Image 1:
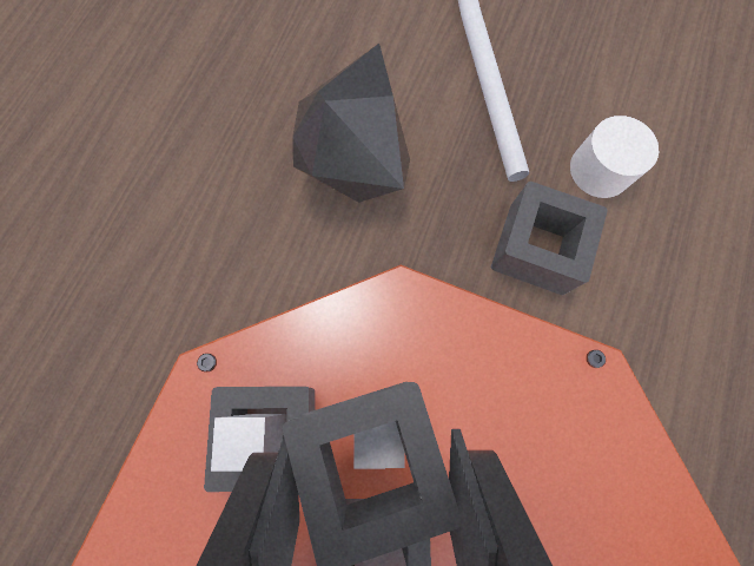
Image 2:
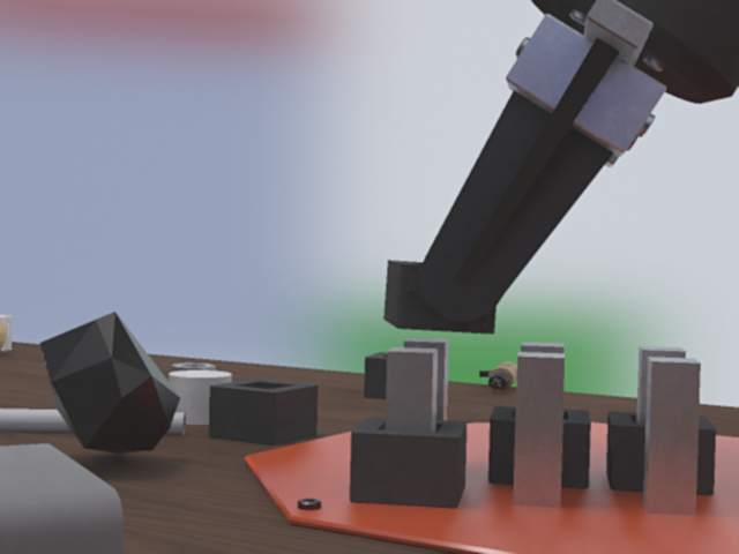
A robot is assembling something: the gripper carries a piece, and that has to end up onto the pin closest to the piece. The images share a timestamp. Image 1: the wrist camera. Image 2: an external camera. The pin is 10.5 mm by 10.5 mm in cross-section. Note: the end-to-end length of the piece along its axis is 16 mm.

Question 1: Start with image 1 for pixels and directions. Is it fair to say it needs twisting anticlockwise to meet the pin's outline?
No

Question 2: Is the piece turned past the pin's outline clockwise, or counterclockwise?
counterclockwise

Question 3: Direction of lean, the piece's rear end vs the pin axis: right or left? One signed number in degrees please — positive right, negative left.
-1

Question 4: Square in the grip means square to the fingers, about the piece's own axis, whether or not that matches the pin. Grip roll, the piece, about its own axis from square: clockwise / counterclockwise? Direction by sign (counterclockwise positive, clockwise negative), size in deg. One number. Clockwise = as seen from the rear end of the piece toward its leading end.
17

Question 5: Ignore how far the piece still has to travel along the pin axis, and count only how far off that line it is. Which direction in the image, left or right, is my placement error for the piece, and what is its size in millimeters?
Left, 1.9 mm

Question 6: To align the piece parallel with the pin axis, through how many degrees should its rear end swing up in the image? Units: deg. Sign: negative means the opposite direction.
3

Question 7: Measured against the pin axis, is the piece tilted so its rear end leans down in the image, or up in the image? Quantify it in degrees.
3° down

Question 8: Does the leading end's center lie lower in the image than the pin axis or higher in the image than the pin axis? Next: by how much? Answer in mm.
2.8 mm lower

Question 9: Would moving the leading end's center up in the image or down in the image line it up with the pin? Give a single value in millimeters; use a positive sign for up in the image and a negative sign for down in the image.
2.8

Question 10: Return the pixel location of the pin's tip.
(379, 441)

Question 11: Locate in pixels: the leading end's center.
(370, 458)

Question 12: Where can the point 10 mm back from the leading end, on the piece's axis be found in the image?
(370, 467)

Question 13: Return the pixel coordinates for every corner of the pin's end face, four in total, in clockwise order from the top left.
(354, 415), (403, 415), (404, 468), (354, 468)

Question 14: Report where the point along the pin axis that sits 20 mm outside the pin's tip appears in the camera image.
(382, 451)

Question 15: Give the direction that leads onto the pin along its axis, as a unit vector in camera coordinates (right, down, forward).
[-0.03, 0.26, 0.97]

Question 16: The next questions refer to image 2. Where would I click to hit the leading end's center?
(437, 327)

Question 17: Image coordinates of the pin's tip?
(426, 340)

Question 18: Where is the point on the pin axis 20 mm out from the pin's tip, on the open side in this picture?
(428, 261)

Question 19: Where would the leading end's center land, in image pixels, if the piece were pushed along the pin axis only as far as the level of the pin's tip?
(436, 341)

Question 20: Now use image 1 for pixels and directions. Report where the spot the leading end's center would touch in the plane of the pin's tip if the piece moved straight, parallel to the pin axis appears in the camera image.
(370, 456)

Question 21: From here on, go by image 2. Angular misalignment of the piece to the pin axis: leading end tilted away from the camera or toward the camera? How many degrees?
1° away

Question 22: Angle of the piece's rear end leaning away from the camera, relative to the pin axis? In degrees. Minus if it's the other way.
-1
